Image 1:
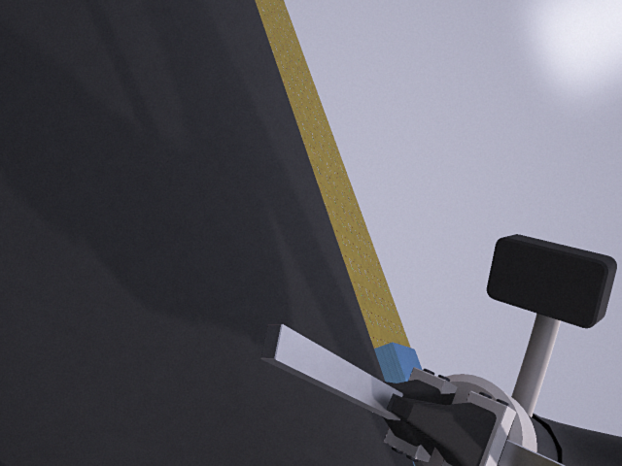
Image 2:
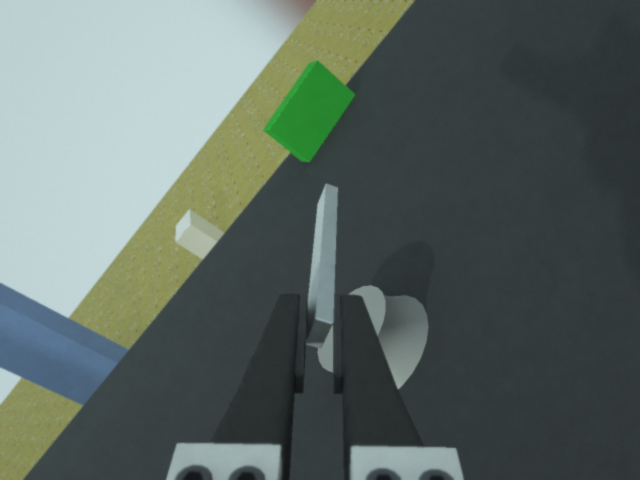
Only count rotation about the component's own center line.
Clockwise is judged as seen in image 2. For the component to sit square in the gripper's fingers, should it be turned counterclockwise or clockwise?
Counterclockwise
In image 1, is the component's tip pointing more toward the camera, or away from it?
Toward
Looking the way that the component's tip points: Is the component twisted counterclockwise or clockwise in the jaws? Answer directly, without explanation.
Clockwise
